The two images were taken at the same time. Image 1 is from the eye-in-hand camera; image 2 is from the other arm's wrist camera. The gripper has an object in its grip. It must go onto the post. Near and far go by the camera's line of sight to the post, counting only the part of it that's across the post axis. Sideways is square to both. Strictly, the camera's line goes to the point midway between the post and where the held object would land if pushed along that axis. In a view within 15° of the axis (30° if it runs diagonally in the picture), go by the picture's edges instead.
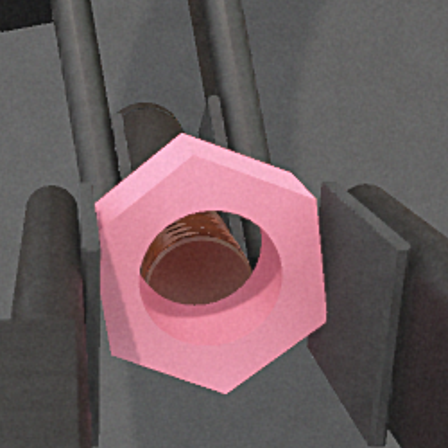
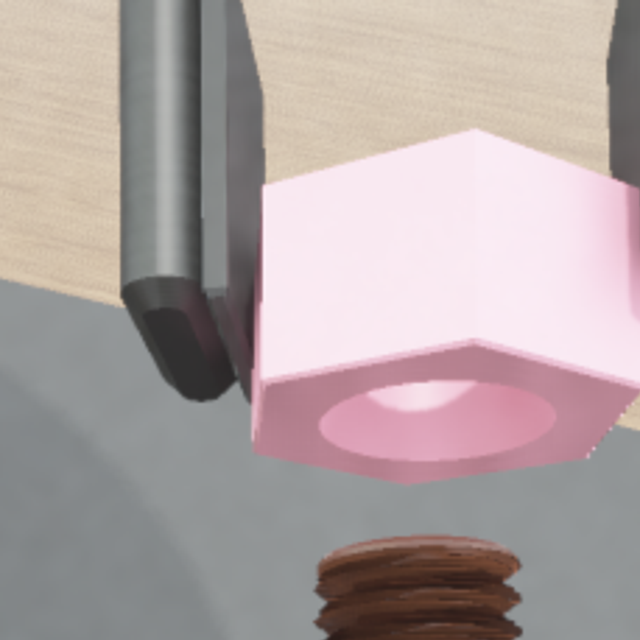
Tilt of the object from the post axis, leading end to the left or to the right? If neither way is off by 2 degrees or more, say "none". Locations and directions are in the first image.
none

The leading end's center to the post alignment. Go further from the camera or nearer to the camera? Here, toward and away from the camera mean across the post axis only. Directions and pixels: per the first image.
Further
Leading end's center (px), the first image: [197, 245]
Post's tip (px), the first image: [199, 290]
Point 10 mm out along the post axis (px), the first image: [209, 316]
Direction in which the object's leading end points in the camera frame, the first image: [0.03, -0.34, 0.94]
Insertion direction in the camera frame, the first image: [0.02, -0.34, 0.94]
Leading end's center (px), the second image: [436, 424]
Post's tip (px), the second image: [416, 560]
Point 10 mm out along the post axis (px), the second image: [414, 433]
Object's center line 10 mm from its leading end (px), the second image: [436, 288]
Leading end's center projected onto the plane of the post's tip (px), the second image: [437, 528]
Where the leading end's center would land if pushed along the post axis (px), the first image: [190, 229]
